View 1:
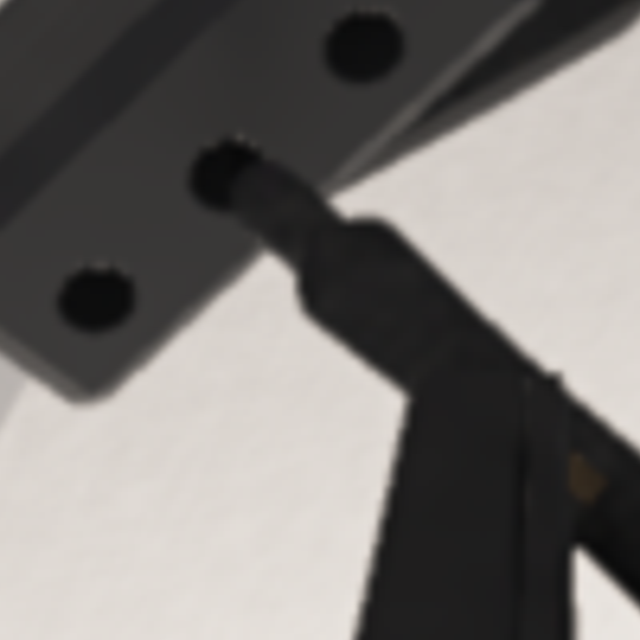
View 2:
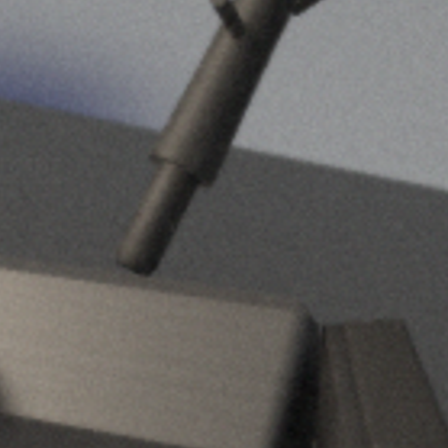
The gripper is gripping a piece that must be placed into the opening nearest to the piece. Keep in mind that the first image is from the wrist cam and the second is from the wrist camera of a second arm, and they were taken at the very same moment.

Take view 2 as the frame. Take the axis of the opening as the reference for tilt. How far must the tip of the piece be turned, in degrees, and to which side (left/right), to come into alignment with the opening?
11 degrees, right
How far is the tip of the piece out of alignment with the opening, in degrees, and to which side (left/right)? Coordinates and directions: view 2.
11 degrees, left
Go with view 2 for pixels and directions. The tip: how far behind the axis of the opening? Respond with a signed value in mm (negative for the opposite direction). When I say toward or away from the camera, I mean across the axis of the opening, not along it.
-1.0
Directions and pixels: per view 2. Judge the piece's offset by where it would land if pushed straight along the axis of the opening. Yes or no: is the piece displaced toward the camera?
Yes
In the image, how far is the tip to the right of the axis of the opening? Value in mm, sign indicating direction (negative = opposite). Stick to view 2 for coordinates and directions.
0.8
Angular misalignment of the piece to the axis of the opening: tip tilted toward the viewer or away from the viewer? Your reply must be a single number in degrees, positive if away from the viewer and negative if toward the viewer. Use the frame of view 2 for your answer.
15
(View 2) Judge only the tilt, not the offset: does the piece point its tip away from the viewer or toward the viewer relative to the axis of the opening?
away
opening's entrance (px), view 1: (228, 176)
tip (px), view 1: (257, 190)
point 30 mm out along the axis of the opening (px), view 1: (342, 495)
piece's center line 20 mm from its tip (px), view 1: (446, 356)
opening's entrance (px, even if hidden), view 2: (117, 291)
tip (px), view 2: (131, 269)
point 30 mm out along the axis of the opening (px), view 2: (195, 17)
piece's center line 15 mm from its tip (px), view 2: (202, 126)
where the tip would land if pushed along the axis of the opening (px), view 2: (125, 289)
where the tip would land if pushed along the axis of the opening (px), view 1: (249, 170)
